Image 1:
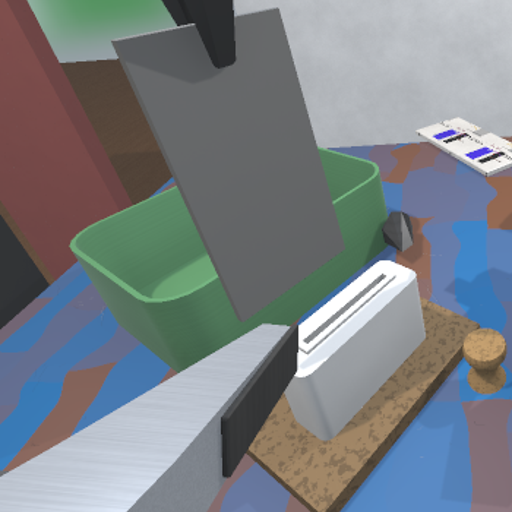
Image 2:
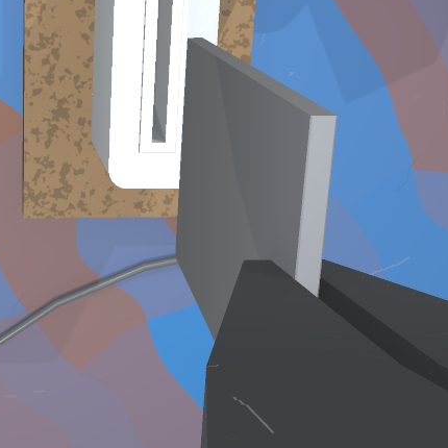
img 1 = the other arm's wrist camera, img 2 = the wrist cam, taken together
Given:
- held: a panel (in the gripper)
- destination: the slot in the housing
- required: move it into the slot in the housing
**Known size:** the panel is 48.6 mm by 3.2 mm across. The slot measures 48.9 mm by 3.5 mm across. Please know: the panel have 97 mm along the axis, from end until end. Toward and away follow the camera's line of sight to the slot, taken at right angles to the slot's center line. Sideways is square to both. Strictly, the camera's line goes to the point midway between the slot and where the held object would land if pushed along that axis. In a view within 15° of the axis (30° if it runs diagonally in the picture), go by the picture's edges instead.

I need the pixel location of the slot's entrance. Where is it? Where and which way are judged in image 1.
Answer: (348, 305)

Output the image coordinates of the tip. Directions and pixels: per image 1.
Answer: (296, 281)

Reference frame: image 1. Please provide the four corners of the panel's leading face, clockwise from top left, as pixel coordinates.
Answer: (238, 319), (340, 247), (345, 249), (243, 323)

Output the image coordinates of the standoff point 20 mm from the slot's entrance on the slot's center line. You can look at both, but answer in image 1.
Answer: (338, 272)

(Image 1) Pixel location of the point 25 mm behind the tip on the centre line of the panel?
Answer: (277, 228)

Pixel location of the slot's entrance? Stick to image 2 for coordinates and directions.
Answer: (163, 42)

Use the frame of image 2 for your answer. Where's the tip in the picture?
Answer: (188, 150)

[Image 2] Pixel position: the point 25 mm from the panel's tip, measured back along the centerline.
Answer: (207, 176)

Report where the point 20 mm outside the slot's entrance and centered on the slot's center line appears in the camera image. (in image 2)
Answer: (179, 52)

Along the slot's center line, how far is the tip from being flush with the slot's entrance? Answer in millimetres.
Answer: 30.7 mm

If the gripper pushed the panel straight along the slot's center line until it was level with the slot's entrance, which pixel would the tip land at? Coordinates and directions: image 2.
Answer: (163, 124)

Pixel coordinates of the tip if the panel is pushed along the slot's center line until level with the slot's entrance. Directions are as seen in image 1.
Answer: (315, 336)

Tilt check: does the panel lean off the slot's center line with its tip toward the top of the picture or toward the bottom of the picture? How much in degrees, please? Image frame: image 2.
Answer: 0.4° down

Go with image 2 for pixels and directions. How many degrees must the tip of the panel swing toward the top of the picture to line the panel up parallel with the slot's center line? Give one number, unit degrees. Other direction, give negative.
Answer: +0.4

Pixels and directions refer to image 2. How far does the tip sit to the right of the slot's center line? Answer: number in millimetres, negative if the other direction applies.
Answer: +1.4

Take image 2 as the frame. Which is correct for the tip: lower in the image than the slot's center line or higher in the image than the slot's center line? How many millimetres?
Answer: 19.9 mm lower

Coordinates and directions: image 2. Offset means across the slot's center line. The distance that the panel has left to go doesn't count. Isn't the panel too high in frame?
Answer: No

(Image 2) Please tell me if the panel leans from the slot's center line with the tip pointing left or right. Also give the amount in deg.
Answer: 2.4° right

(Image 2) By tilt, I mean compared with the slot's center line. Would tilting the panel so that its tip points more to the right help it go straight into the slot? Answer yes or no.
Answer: no
